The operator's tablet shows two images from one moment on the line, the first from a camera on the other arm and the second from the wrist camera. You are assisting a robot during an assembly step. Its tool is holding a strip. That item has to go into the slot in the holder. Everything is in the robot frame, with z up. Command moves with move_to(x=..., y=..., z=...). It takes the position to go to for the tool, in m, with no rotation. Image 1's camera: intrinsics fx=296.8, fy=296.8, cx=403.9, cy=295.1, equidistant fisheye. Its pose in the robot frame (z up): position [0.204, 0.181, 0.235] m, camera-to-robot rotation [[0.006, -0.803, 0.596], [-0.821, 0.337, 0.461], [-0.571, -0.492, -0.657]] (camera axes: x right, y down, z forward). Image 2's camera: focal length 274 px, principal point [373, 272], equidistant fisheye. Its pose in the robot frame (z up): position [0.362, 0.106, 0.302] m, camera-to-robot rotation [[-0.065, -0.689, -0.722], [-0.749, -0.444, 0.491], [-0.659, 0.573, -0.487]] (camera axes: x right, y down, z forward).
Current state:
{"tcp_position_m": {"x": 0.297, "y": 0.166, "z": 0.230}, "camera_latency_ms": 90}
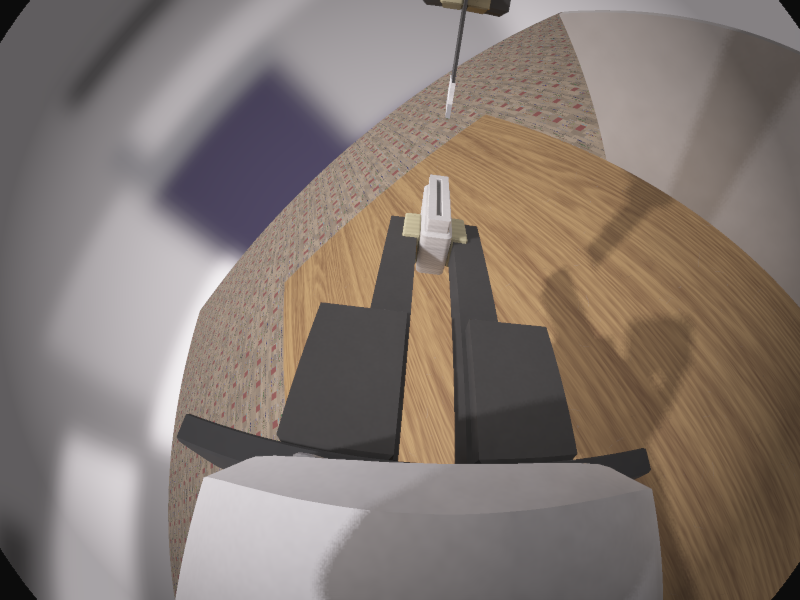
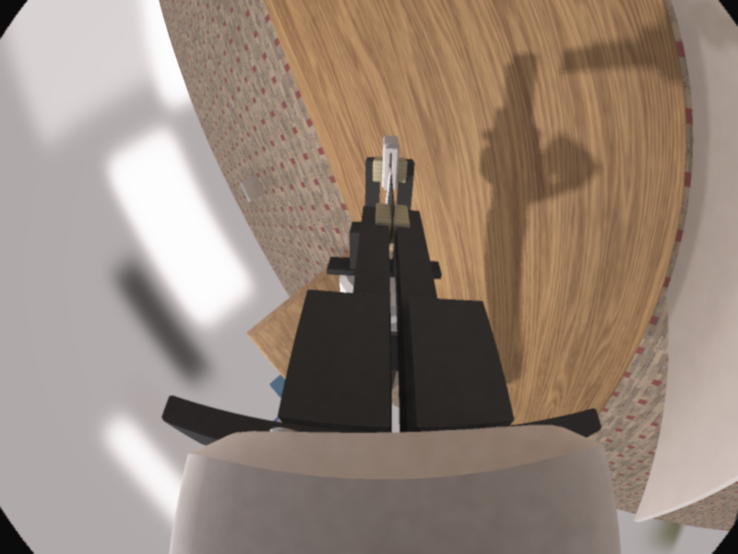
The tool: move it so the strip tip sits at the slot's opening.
move_to(x=0.293, y=0.184, z=0.206)
